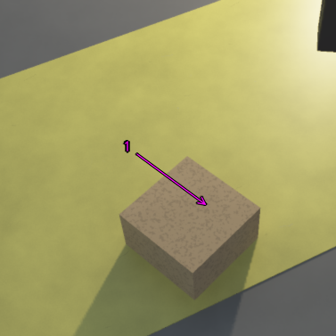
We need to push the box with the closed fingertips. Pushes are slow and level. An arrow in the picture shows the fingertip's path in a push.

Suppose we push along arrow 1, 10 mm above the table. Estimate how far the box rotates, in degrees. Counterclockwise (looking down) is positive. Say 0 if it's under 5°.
-33
